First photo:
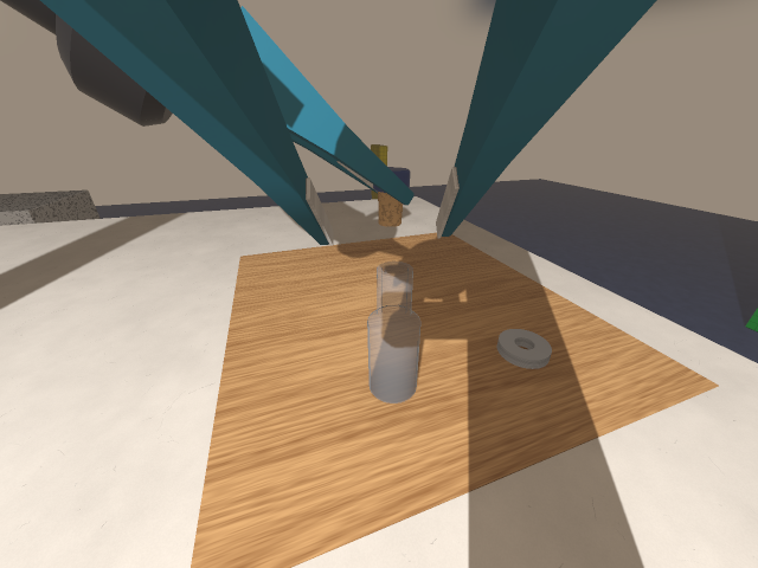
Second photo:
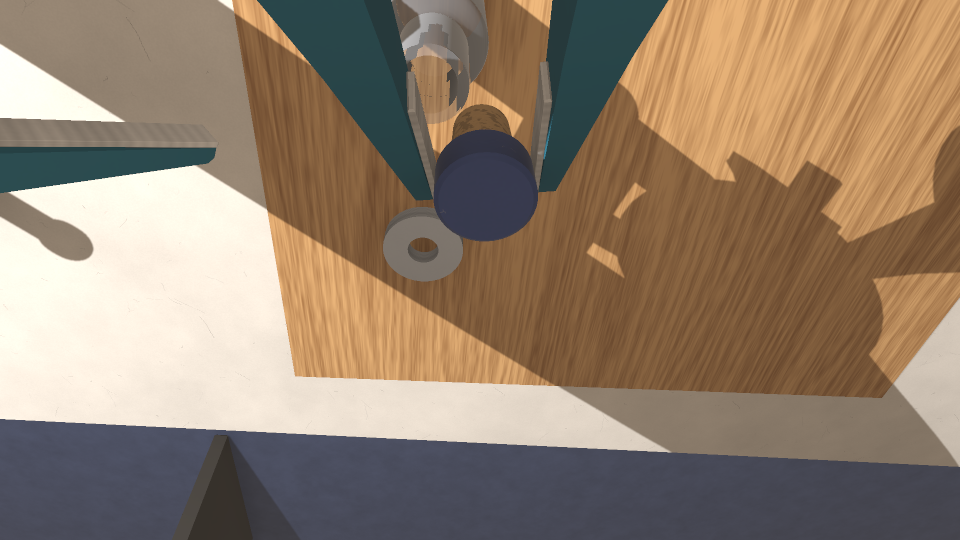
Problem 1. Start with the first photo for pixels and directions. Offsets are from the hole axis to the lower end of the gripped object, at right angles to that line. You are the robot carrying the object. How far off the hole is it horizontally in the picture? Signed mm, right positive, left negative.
-3.5 mm
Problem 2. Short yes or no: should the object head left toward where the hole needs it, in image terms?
No
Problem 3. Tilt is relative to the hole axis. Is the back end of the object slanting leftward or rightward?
It slants rightward.
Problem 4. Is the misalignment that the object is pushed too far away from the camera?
Yes
